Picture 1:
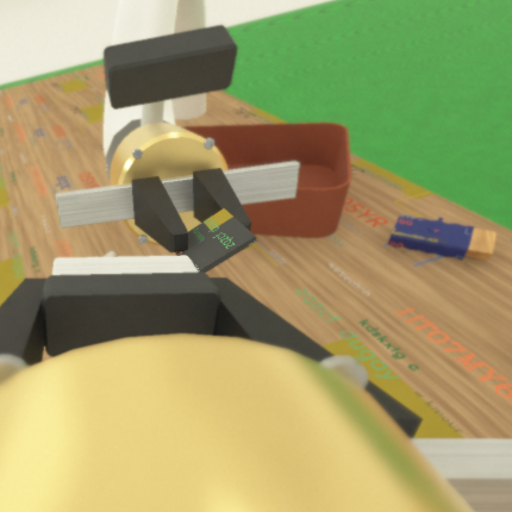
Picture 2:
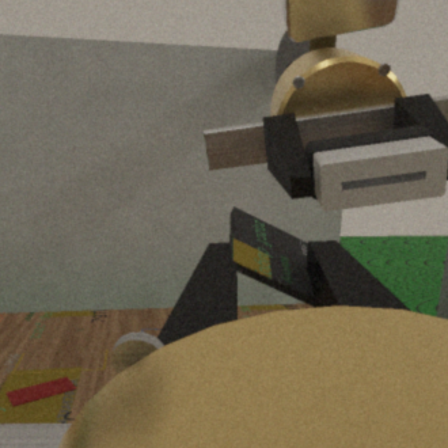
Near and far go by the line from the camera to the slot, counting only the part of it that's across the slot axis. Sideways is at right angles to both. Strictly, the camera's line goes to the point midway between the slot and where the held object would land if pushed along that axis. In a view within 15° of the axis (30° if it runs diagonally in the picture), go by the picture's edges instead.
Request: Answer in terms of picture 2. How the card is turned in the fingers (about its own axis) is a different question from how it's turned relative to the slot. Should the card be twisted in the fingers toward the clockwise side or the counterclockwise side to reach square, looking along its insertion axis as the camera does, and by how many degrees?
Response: the counterclockwise side, 28.7 degrees
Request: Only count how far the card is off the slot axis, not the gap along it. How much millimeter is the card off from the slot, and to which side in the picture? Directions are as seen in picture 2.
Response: 33 mm to the left
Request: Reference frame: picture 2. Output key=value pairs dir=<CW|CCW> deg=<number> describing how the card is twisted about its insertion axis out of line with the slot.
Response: dir=CW deg=35.3
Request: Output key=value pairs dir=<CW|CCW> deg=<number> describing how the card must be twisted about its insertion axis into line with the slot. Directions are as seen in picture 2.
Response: dir=CCW deg=35.3
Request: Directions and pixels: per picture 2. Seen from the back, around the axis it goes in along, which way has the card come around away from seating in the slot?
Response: Clockwise
